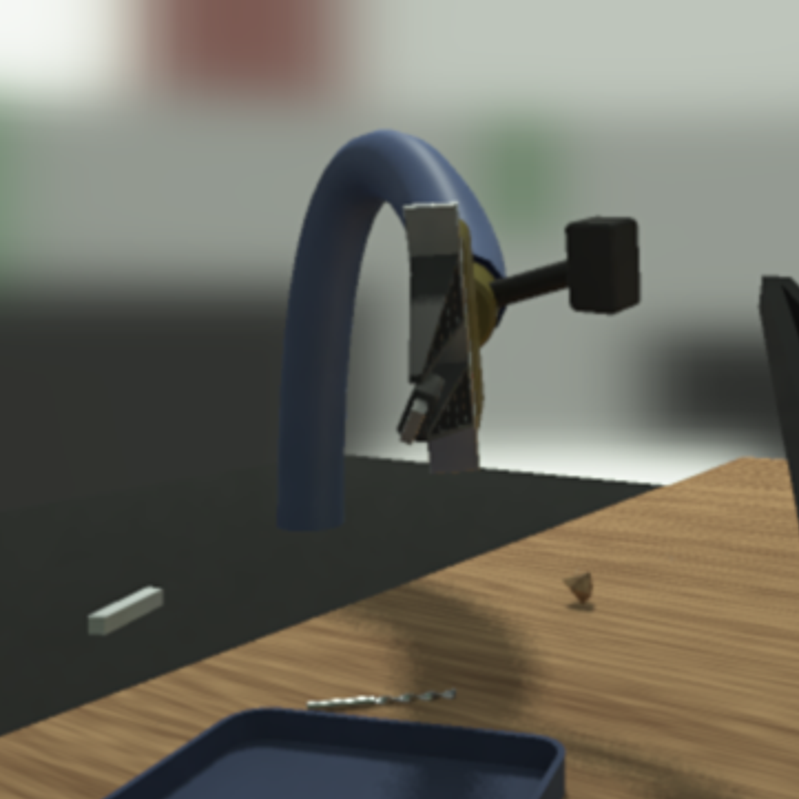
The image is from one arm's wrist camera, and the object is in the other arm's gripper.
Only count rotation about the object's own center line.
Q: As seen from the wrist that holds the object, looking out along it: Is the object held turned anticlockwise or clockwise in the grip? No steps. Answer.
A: anticlockwise
